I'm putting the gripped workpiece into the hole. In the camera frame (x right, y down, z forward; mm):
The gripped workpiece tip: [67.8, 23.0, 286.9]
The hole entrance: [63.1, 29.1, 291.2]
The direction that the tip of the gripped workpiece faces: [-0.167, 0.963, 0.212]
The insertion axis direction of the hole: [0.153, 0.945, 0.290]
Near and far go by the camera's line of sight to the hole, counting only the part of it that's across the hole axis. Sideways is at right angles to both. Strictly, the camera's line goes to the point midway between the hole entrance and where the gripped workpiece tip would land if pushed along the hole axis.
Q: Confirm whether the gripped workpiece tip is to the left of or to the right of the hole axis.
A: Right
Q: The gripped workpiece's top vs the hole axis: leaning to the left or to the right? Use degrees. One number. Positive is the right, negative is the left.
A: 17
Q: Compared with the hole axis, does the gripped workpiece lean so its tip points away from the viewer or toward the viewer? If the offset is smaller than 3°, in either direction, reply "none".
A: Toward
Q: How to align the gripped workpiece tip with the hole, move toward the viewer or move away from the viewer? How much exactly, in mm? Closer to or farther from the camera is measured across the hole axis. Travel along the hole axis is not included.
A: Away, 1.3 mm
